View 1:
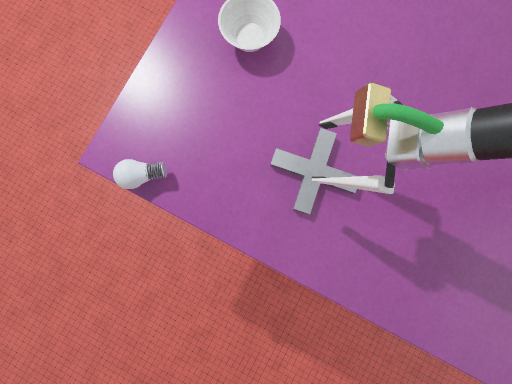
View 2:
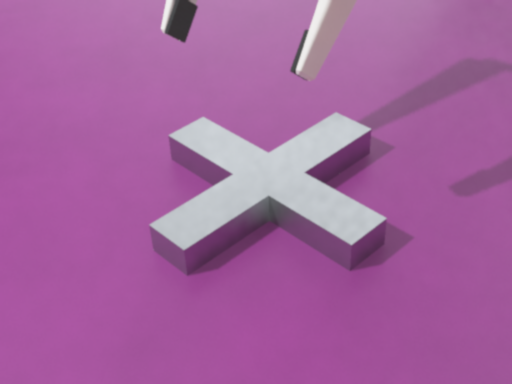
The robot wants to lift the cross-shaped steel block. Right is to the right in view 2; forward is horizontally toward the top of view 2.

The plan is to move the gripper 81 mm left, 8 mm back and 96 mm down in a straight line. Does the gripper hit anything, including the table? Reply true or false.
true
